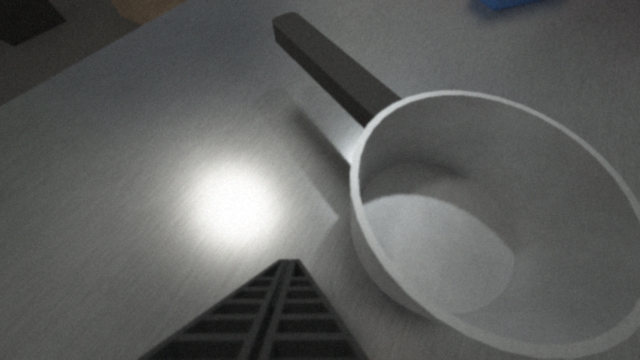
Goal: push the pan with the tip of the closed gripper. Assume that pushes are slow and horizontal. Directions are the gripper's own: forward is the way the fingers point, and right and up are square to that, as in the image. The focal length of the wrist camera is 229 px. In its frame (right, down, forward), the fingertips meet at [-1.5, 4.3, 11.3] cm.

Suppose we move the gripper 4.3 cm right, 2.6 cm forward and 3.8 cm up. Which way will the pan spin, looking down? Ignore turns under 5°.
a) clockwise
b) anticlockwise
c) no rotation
a
